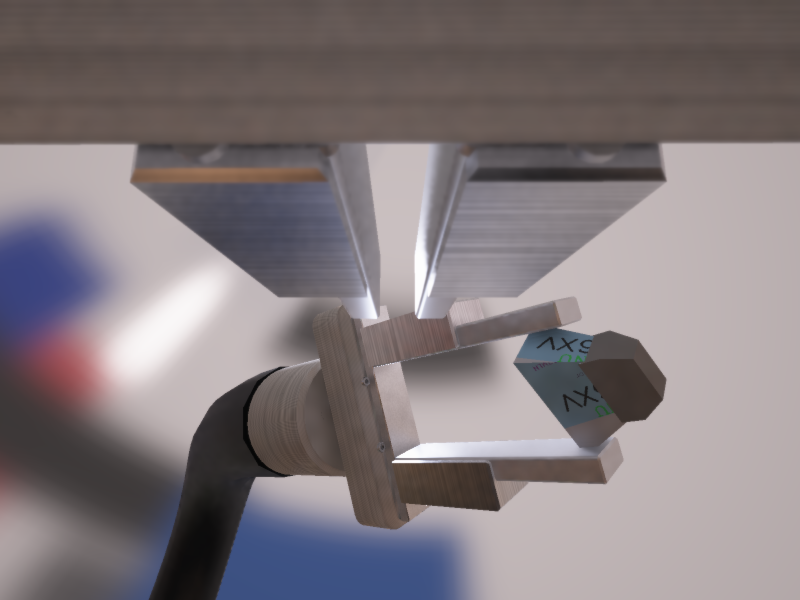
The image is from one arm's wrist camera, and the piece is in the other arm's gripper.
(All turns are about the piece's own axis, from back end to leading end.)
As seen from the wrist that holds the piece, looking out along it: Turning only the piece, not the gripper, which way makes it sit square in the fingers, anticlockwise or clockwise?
anticlockwise

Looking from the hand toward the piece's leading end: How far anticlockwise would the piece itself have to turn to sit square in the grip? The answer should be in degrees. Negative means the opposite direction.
29
